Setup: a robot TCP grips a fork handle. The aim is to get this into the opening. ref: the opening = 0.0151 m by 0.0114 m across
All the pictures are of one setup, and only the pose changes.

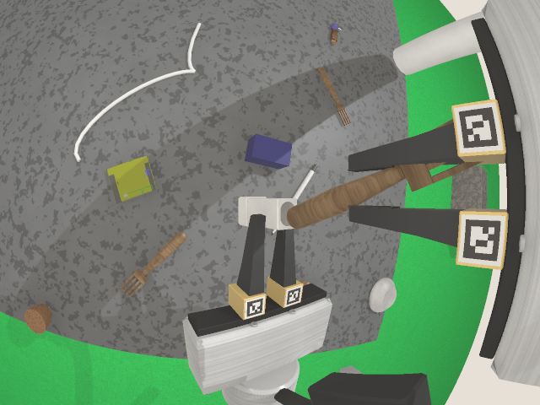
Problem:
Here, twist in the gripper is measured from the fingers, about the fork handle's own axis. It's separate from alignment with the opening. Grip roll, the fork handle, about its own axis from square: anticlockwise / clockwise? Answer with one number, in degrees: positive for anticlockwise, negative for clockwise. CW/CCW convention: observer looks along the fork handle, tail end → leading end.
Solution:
+19
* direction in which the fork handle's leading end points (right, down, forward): [-0.55, 0.31, 0.78]

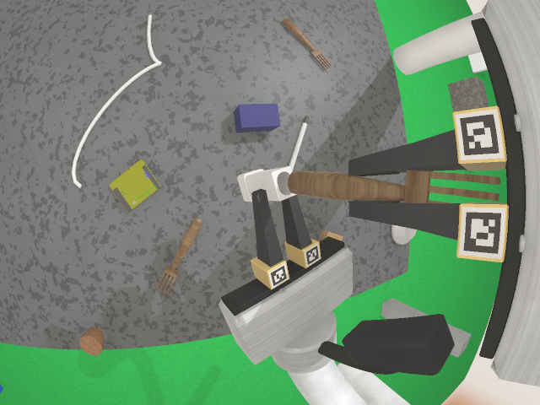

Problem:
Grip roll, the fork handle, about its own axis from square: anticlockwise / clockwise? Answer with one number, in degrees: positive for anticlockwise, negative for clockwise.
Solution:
0
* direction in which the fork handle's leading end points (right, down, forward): [-0.54, -0.12, 0.84]

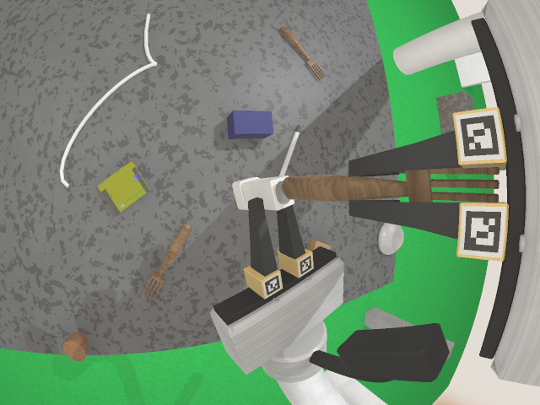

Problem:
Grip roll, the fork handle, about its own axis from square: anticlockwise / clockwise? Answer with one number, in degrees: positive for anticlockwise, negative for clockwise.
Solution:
+27
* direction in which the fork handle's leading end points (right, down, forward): [-0.62, -0.04, 0.79]
